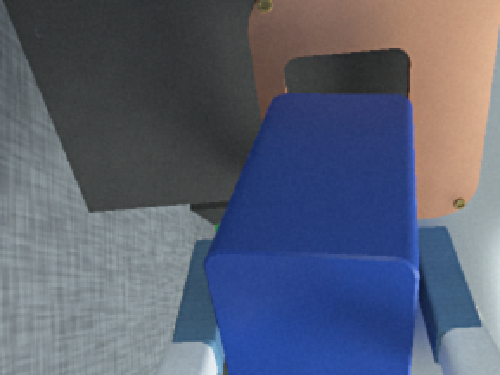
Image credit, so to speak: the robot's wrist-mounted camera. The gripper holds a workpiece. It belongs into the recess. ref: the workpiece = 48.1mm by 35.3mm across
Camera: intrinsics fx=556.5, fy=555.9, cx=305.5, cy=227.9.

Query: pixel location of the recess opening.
[349, 130]

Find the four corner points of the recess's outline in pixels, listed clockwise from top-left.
[281, 58], [411, 46], [406, 191], [297, 200]

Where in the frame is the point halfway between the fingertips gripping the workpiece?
[321, 249]

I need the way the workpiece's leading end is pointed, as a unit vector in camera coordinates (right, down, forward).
[0.13, -0.62, 0.78]

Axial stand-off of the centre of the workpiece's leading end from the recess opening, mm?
27.1 mm

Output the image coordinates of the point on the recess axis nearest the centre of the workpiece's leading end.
[358, 179]

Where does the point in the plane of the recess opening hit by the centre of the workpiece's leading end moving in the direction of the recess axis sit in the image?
[334, 128]

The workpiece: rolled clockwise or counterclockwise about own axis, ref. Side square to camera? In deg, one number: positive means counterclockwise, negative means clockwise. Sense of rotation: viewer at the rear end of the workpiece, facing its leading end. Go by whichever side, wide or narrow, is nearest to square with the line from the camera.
+9

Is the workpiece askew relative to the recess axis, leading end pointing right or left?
Right

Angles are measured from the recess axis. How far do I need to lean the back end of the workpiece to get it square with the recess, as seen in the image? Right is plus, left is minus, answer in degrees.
9°

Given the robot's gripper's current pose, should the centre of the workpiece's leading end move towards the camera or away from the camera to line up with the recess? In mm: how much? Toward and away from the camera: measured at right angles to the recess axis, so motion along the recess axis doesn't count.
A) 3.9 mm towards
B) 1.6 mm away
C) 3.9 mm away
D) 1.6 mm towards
B

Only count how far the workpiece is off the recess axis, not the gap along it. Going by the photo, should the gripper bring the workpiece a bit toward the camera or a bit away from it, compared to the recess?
A bit away from the camera, 1.6 mm.

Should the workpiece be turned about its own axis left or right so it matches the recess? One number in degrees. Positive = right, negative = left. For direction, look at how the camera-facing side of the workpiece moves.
-1
